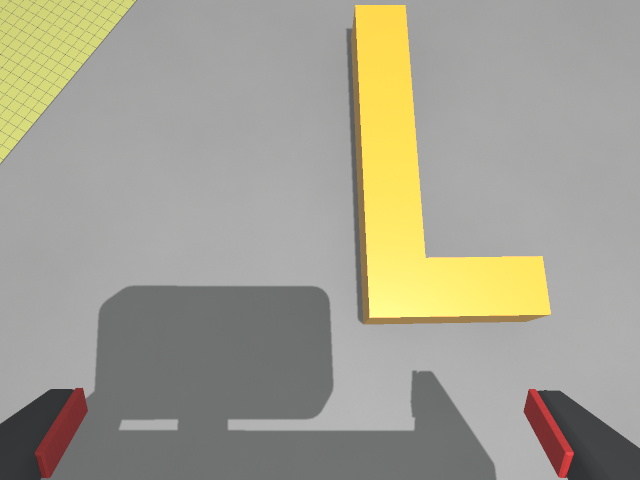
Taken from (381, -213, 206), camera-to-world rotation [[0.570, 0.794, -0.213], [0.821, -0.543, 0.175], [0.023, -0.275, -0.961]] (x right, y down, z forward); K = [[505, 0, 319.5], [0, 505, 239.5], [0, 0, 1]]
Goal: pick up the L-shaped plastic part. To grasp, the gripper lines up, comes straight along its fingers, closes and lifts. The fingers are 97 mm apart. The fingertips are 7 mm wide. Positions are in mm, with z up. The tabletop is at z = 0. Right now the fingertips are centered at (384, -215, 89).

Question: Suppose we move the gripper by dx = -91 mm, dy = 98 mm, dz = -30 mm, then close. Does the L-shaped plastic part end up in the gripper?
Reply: No.

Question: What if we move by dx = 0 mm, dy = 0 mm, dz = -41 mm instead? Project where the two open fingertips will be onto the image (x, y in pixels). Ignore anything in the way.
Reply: (144, 394) and (469, 395)
